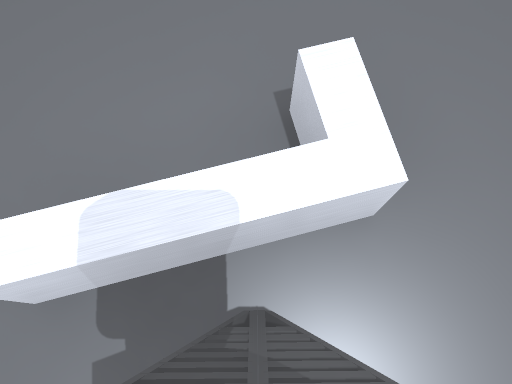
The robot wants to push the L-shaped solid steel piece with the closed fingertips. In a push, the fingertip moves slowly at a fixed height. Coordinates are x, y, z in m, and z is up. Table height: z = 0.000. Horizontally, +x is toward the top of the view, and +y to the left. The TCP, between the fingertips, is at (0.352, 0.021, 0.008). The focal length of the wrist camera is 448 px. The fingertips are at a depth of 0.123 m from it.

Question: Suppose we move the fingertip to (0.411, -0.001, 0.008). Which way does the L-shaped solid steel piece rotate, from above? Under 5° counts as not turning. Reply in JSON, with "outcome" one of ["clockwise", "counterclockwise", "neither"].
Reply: {"outcome": "counterclockwise"}
